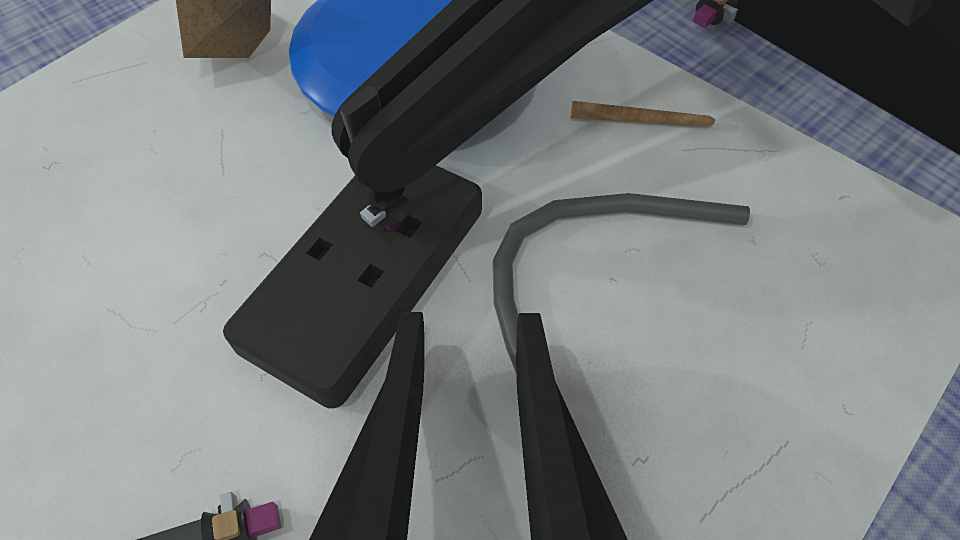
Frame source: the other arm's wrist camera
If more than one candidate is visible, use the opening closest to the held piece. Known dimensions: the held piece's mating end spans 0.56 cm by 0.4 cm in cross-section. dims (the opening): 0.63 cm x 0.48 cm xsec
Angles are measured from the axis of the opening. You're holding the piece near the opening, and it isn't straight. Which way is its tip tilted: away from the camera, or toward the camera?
away
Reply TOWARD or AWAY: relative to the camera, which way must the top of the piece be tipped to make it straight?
AWAY
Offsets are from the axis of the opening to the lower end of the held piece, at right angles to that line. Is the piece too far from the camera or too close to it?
Too far from the camera, by 1.7 mm.
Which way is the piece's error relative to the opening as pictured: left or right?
Left
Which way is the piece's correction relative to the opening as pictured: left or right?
Right
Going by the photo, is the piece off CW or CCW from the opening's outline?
It's off 15° CW.
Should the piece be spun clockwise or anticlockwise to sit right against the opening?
anticlockwise
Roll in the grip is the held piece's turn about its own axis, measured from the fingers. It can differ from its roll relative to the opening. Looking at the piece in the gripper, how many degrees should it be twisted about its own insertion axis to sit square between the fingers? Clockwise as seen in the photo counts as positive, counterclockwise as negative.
15°
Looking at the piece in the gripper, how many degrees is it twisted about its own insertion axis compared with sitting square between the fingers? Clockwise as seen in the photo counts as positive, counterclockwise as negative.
-15°
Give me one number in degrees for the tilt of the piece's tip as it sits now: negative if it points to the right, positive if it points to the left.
-3°
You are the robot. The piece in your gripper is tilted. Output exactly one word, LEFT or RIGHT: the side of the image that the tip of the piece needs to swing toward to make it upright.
LEFT
